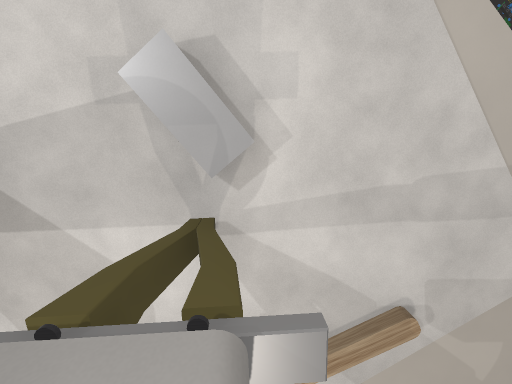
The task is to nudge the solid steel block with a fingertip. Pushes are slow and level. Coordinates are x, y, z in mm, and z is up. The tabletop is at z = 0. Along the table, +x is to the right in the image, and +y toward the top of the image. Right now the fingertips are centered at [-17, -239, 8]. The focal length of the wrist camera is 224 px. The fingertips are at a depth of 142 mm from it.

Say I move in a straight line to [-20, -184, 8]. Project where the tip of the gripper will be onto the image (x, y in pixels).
[194, 141]

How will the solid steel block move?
It slides, and turns counterclockwise by about 25° (seen from above).

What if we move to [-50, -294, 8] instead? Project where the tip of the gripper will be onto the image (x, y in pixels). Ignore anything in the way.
[158, 308]
